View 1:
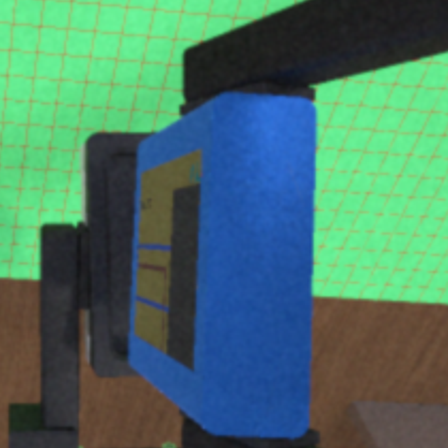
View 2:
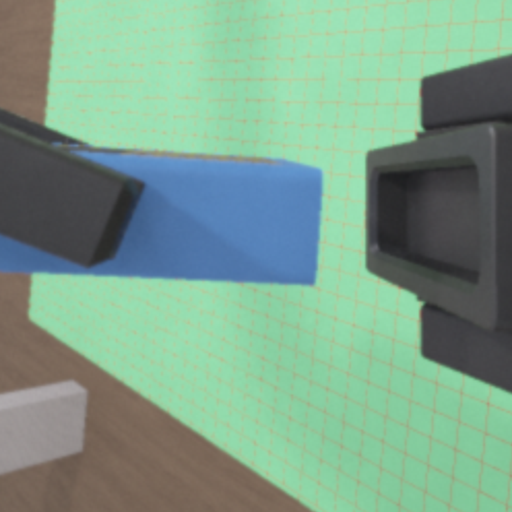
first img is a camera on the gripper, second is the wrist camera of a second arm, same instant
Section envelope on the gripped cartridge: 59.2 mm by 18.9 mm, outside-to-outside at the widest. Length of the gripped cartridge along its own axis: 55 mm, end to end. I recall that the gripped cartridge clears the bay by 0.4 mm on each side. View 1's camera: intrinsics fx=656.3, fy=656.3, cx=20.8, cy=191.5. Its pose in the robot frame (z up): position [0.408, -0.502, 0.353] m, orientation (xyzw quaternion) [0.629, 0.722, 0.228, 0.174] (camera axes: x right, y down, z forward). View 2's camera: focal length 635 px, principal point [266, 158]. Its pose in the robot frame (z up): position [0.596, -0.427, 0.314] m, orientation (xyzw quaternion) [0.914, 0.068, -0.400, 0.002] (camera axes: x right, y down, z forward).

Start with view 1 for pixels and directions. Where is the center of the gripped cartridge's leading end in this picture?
[169, 254]
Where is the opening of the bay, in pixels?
[144, 252]
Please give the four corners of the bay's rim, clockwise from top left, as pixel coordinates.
[108, 152], [174, 151], [181, 355], [114, 356]
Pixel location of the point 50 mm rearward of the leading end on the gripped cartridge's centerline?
[248, 261]
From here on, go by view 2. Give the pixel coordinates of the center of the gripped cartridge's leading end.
[293, 208]
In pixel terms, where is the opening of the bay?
[411, 216]
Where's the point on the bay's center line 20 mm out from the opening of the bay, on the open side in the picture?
[315, 216]
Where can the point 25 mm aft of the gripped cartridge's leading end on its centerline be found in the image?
[169, 201]
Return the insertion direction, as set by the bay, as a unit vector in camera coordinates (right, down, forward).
[0.99, 0.02, 0.11]
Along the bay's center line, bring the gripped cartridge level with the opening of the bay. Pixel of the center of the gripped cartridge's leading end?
[410, 209]
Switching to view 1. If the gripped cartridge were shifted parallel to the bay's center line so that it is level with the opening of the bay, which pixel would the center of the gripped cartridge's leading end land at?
[149, 251]
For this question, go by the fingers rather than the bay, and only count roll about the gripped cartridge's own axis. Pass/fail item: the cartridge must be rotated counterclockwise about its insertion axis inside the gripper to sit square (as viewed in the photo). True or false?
True
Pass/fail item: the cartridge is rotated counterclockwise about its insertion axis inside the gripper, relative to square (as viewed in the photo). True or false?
False
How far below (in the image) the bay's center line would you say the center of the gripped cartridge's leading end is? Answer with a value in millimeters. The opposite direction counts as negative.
0
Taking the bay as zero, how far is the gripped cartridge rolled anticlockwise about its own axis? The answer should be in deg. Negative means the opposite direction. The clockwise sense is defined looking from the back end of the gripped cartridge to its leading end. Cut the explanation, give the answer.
-5
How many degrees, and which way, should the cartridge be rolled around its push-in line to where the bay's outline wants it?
5° counterclockwise.
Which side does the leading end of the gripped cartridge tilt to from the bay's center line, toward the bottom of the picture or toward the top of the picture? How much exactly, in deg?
Down, 1°
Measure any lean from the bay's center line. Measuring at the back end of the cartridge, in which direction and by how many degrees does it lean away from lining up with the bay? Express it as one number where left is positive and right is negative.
-3°
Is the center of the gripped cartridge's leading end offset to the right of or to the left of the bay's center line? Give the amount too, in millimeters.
Right, 1 mm
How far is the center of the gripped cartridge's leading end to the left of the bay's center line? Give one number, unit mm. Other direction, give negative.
-1
